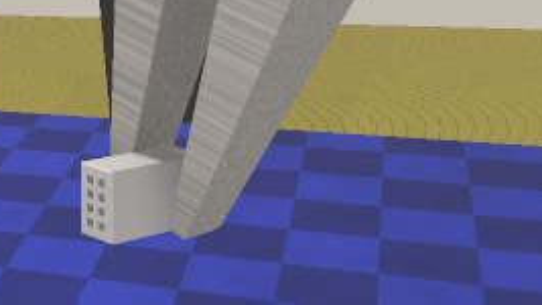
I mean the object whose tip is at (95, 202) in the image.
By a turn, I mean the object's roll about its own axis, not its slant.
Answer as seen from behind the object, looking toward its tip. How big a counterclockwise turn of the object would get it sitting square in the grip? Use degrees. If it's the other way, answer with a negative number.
+16.6
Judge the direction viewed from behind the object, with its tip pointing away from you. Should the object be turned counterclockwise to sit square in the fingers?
yes
